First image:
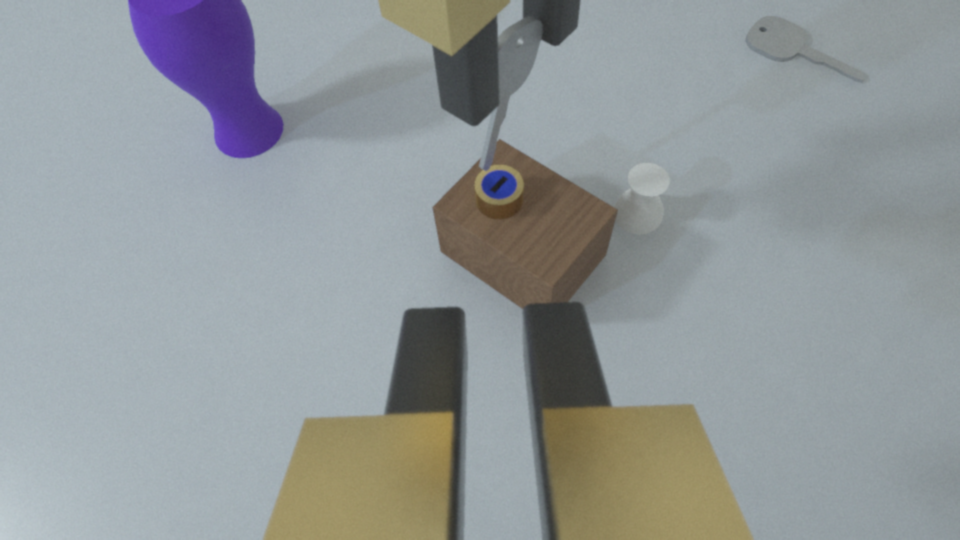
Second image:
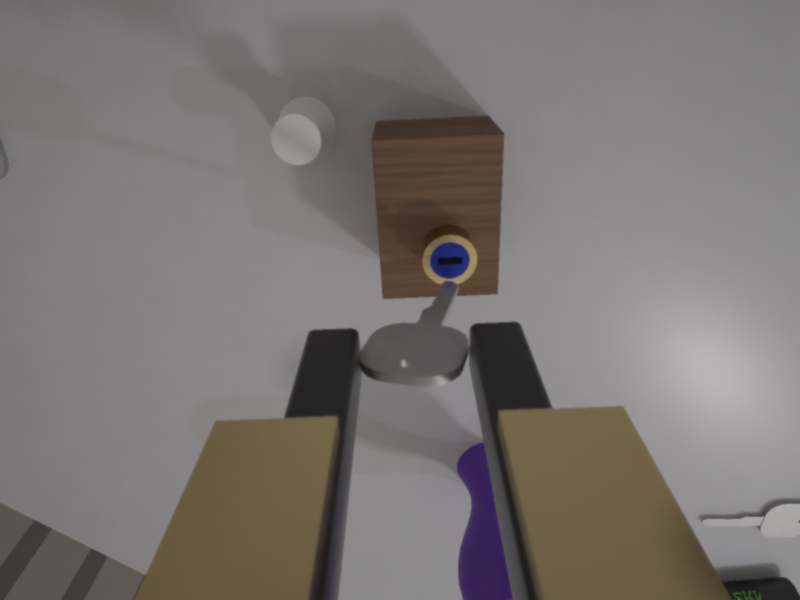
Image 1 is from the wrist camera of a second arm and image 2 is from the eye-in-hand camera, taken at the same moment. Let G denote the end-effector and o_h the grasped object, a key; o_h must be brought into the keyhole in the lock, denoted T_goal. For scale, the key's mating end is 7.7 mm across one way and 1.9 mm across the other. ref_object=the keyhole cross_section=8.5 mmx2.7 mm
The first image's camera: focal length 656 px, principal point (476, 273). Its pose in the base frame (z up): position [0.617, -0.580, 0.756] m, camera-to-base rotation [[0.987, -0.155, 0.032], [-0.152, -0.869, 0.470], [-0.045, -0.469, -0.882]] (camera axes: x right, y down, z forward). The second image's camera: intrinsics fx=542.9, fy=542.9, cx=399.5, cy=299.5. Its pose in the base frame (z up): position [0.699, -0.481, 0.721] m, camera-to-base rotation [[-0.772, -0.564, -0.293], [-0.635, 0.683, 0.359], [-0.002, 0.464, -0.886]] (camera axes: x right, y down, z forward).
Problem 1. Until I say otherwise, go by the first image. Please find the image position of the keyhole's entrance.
(499, 184)
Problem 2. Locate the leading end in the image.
(485, 168)
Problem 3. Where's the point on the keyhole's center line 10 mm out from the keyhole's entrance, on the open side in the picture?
(498, 168)
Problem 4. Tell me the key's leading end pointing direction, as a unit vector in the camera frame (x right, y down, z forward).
[-0.16, 0.61, 0.78]
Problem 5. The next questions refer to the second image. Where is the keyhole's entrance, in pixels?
(449, 260)
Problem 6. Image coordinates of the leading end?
(448, 283)
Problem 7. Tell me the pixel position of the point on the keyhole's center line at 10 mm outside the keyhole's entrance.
(452, 273)
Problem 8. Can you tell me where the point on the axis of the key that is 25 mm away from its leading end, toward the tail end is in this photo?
(433, 315)
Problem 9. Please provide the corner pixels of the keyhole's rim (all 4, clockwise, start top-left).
(437, 257), (462, 256), (462, 263), (437, 264)
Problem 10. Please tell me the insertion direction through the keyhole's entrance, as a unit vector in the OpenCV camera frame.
[0.00, -0.46, 0.89]
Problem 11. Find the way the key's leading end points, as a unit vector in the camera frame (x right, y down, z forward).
[0.27, -0.41, 0.87]
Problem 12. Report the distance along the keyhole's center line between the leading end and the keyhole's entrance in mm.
3.6 mm
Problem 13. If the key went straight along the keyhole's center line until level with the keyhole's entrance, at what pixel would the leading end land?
(448, 278)
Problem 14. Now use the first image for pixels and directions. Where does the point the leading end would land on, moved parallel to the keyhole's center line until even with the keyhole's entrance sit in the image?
(486, 174)
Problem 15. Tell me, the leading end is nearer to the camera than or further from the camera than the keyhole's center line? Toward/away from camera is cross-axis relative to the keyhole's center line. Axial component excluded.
Further
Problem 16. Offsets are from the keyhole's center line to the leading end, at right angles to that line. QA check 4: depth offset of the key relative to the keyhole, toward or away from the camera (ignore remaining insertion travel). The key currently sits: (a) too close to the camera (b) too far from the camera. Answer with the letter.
b
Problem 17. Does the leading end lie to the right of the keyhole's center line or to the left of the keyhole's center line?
Left
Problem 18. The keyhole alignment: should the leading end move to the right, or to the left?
Right
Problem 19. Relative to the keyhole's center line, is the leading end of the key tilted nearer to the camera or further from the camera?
Nearer
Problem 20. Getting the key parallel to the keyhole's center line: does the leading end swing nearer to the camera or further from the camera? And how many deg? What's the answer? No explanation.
10 degrees further
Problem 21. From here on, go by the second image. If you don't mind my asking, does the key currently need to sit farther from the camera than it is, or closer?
closer
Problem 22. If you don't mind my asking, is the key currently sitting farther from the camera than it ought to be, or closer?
farther
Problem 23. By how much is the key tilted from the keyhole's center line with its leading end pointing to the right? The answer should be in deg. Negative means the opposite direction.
15
